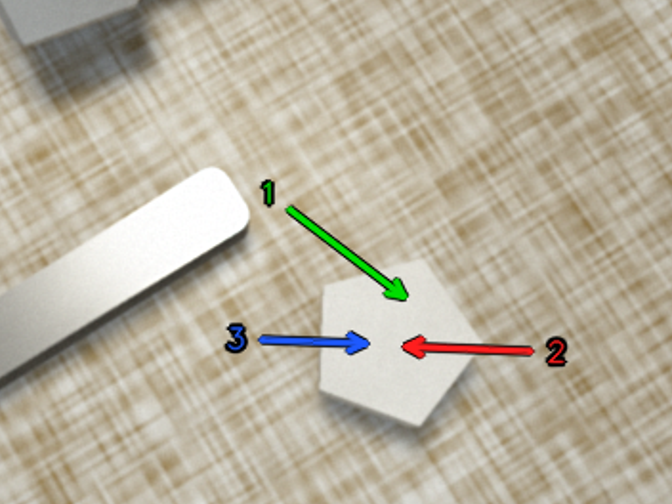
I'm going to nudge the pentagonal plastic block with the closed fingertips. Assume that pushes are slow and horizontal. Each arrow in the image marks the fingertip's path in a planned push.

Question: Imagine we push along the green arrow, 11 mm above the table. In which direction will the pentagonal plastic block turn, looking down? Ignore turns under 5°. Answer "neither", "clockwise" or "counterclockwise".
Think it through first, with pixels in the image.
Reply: The push goes from [289, 209] to [403, 296].
In the image, it goes mostly right.
The center of mass is at [389, 343].
The push's line passes above the center of mass.
Pushing right, above the center of mass, turns it clockwise.
Answer: clockwise
